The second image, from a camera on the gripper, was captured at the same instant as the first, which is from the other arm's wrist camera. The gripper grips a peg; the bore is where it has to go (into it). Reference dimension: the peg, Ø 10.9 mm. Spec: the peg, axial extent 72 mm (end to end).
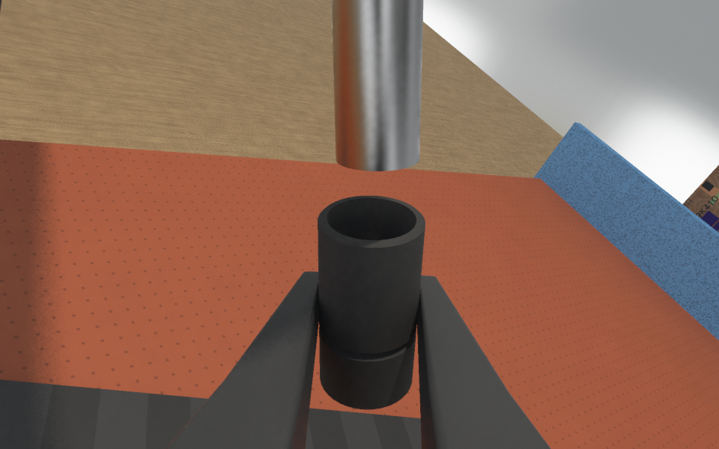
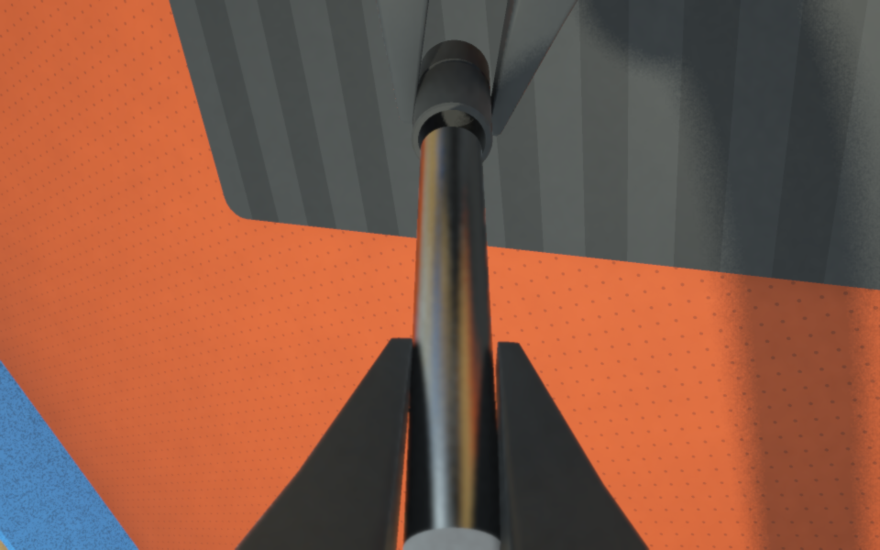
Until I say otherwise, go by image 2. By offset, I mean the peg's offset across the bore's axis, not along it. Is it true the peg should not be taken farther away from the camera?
No
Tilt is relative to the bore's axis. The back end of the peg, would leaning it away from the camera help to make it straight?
No
